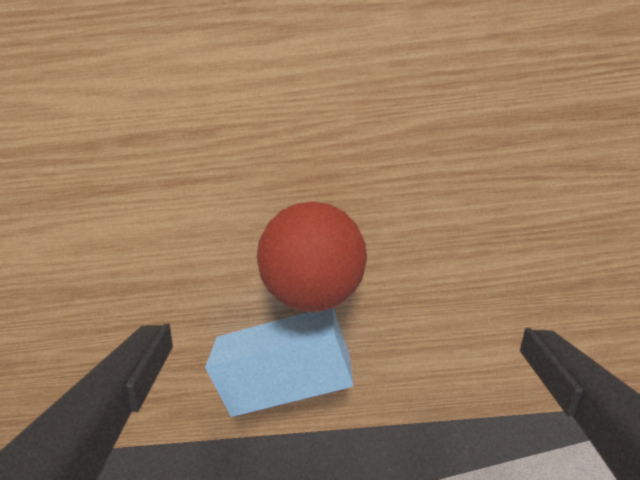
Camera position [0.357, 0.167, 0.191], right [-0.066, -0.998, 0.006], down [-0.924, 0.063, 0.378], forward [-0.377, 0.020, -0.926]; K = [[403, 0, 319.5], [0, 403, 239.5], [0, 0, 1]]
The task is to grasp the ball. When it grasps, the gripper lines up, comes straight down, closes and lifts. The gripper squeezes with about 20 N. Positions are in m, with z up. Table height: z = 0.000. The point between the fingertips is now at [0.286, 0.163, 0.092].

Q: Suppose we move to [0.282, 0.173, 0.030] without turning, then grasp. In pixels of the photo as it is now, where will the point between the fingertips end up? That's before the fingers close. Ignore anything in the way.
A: [316, 259]

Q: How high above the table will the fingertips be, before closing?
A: 0.030 m

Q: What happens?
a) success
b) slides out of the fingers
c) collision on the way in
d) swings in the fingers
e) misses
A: a
